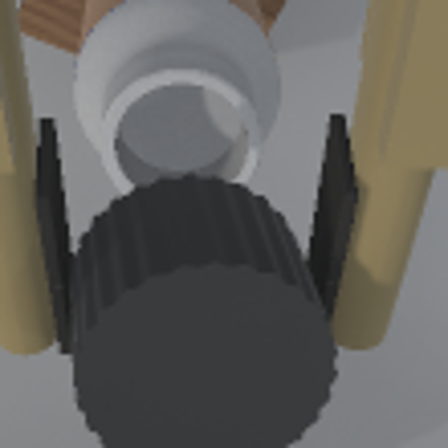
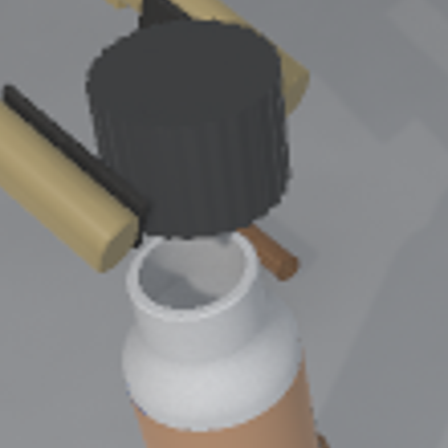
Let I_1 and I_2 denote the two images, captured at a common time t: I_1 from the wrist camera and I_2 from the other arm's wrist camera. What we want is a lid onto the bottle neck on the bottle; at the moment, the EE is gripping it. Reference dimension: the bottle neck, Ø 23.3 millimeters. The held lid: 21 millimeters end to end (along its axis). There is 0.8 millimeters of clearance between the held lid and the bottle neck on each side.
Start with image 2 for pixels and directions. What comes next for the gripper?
Swing the lid's tail end 4° left and 3° to the near side, pivoting on its leading end. Shift the lid 4.4 mm left and 5.9 mm to the far side. Then guide it straight on.
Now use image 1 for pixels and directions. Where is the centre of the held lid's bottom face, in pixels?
[186, 279]
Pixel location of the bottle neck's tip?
[181, 145]
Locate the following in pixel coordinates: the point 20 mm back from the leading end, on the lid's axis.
[206, 372]
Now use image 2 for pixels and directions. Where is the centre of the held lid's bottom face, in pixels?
[198, 179]
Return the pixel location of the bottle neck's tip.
[192, 268]
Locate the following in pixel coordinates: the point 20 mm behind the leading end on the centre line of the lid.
[184, 76]
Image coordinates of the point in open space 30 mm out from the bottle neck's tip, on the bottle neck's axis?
[161, 139]
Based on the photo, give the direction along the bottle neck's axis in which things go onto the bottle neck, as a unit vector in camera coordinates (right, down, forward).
[0.08, 0.76, 0.64]
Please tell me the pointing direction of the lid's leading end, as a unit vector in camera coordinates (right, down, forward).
[0.03, 0.80, 0.59]
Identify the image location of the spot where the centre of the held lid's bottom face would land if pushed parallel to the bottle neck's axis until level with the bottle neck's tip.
[222, 286]
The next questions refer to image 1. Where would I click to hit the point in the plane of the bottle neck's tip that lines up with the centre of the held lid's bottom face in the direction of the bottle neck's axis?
[180, 191]
